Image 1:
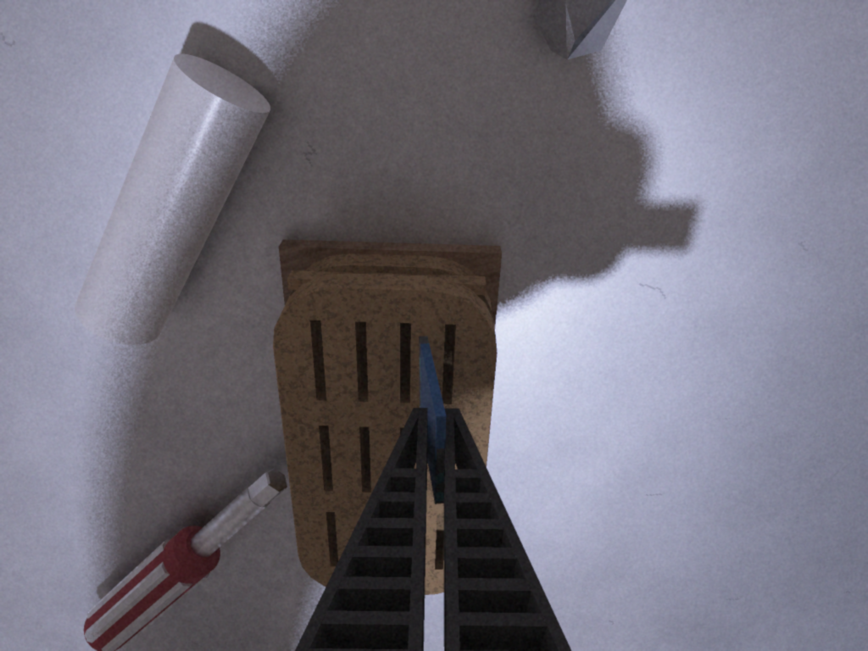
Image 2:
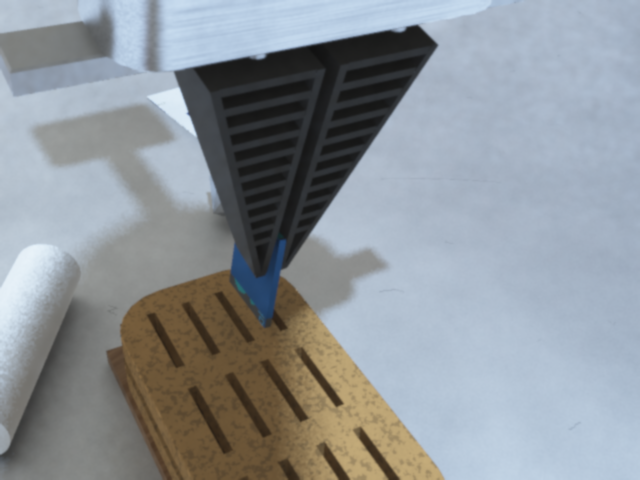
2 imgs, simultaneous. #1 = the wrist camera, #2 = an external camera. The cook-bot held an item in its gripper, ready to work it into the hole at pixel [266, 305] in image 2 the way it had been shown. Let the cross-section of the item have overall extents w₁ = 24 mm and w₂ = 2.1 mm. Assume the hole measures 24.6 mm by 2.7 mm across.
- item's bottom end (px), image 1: [423, 376]
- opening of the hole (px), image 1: [448, 365]
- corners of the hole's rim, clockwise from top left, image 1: [445, 324], [456, 324], [451, 404], [441, 404]
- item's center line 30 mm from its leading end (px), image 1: [439, 456]
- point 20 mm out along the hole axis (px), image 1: [449, 413]
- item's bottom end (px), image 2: [249, 303]
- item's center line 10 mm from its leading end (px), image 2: [253, 278]
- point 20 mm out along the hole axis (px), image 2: [267, 256]
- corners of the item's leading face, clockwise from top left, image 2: [229, 281], [235, 280], [270, 327], [264, 328]
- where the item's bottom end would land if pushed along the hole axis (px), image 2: [249, 313]
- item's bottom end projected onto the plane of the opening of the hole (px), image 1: [423, 367]
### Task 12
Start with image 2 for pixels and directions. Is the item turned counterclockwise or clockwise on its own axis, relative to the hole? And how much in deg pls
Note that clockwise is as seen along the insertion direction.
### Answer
counterclockwise, 1.3°
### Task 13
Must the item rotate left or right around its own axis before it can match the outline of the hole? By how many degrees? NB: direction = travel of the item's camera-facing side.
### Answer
left, 1.3°
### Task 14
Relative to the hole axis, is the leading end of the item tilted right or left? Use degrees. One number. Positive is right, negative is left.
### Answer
-6.9
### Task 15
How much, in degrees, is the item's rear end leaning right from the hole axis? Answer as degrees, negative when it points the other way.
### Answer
6.9
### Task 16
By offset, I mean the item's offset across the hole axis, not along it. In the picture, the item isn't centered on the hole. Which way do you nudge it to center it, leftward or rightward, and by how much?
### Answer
Rightward, 5.4 mm
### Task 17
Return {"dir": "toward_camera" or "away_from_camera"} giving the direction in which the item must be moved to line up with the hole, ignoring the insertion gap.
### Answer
{"dir": "away_from_camera"}
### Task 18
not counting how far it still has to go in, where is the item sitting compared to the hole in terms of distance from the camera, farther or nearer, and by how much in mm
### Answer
nearer, 3.7 mm
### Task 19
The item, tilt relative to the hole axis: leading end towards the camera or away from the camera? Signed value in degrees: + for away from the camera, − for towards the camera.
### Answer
-3.7
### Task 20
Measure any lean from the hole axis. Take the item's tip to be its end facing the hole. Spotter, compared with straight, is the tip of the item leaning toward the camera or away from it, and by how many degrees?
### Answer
Toward the camera, 3.7°
